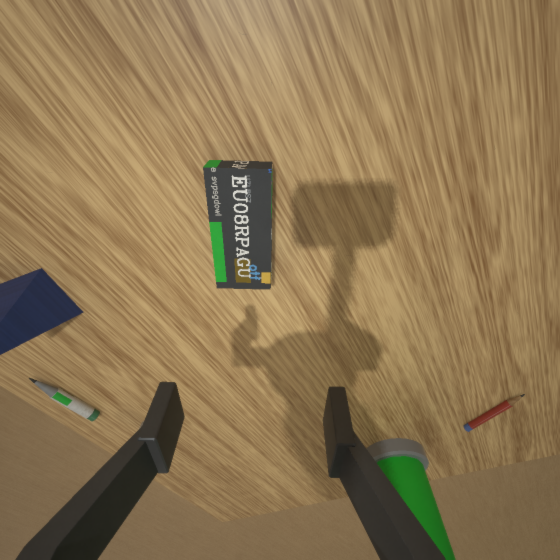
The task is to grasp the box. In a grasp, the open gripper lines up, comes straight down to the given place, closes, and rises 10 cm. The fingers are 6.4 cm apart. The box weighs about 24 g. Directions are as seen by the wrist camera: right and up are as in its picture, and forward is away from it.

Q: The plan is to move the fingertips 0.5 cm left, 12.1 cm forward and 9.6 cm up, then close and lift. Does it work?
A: No.

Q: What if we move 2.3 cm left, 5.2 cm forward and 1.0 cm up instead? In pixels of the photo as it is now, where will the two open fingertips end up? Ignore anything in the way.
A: (171, 351) and (276, 354)

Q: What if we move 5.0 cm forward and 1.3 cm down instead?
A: (207, 388) and (313, 391)
